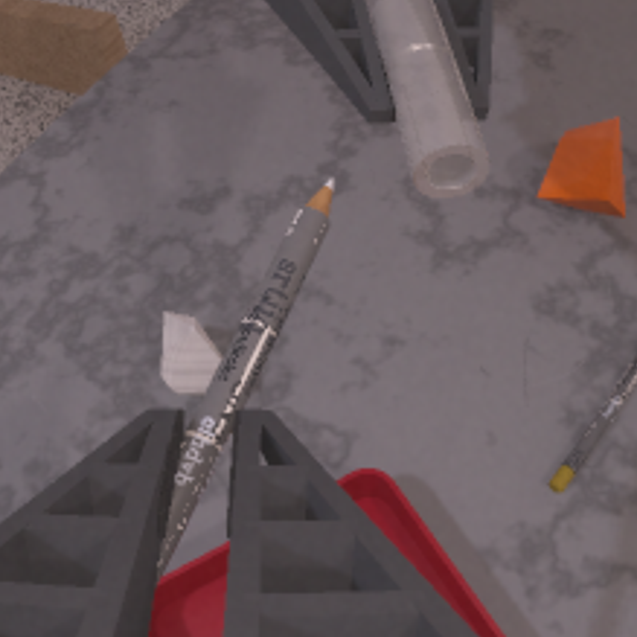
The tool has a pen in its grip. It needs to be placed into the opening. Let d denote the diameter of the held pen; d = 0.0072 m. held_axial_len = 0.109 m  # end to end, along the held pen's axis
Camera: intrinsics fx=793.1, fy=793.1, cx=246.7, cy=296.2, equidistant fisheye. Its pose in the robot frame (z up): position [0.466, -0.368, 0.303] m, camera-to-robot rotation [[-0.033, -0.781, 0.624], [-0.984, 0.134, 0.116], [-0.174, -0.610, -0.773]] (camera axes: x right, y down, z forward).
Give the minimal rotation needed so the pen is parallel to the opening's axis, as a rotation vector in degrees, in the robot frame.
[-2, -1, 27]
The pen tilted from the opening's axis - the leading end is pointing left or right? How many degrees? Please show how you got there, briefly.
Leading end at (332, 180)
50 mm back along its center line: (229, 389)
If it were straight, that would be at (363, 404)
The difference has a component of 129.0 px left
At about 5.8 px/mm, that's 129.0 / 5.8 = 22.2 mm
Its tail end leans asin(22.2 / 50) = 26° that way, so its leading end points right
So: 26° right
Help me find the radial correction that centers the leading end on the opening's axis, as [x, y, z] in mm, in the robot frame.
[0.3, -25.0, -3.2]
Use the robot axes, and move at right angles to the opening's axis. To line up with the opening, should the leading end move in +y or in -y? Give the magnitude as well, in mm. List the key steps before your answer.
Move right ≈ 24.5 mm, along [-0.01, -0.99, 0.11]
Move away from the camera ≈ 6.1 mm, along [0.09, -0.11, -0.99]
y: 24.5 × -0.99 + 6.1 × -0.11 = -24.9 mm
So: 24.9 mm -y
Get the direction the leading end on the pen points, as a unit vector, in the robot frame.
[0.89, -0.45, 0.06]
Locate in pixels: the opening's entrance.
(451, 172)
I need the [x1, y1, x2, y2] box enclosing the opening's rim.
[427, 155, 475, 188]
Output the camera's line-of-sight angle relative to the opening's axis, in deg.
50
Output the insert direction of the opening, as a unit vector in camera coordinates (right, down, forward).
[-0.05, -0.83, 0.55]
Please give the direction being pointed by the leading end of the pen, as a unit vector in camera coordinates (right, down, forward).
[0.40, -0.79, 0.46]
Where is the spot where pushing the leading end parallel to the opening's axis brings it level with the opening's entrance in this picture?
(331, 178)
